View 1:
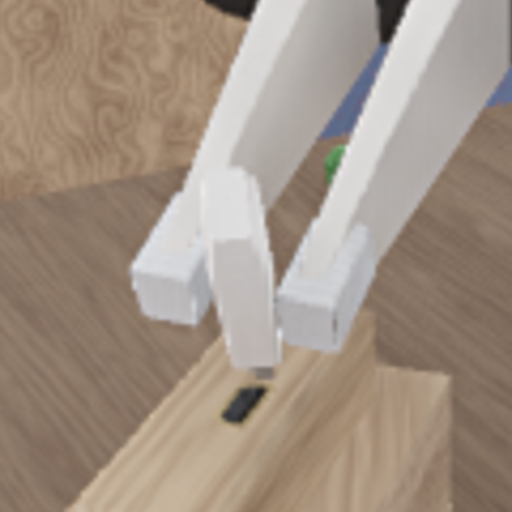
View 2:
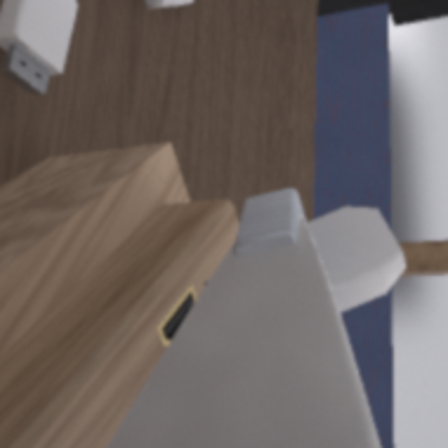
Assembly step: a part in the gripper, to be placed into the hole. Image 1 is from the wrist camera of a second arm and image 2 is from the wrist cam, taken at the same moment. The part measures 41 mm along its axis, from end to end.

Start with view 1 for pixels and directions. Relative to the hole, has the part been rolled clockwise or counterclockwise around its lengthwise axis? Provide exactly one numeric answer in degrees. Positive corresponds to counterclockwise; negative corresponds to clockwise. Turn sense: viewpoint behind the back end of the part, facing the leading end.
23

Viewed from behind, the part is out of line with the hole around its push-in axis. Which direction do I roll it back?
Clockwise

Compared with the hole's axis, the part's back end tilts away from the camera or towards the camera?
towards

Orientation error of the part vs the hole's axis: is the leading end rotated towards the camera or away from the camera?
away

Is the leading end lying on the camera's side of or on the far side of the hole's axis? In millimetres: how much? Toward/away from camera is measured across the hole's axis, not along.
far side, 1.2 mm

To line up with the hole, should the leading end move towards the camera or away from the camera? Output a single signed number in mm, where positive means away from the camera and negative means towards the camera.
-1.2

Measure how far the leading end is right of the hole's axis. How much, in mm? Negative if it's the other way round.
4.2

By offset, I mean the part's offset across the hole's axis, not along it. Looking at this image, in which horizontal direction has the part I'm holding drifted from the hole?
To the right.

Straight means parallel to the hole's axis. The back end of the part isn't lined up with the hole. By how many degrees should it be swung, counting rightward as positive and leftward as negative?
+4°

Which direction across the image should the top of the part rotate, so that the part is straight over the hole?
Right
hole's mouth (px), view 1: (243, 404)
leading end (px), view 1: (259, 349)
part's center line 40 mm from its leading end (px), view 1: (228, 207)
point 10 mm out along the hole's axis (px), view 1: (237, 357)
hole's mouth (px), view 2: (180, 318)
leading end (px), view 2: (213, 312)
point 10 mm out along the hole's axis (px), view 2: (219, 317)
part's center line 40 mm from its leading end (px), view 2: (386, 239)
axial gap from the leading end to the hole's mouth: 10.8 mm
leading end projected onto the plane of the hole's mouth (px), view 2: (169, 313)
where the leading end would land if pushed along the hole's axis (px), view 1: (265, 399)

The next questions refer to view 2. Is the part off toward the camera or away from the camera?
toward the camera

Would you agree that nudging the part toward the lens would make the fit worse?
Yes
